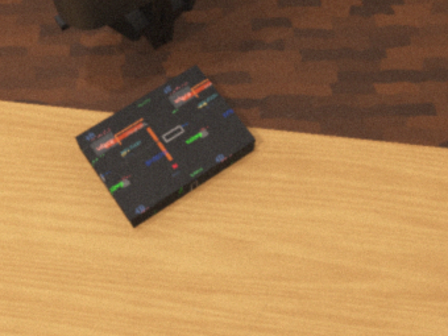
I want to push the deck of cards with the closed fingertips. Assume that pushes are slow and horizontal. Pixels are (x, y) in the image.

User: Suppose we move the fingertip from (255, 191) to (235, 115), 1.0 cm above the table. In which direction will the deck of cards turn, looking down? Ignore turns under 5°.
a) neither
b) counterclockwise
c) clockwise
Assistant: b
